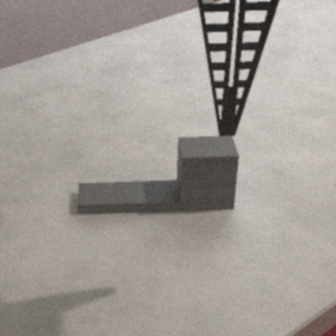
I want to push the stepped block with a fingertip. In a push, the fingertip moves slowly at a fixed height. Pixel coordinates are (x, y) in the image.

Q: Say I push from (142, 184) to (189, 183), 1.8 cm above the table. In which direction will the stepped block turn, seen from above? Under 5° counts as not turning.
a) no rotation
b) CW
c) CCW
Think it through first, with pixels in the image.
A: In the image, it goes mostly right.
The center of mass is at (185, 179).
The push's line passes through the center of mass.
Pushing right, through the center of mass, slides it with almost no turn.
Answer: a
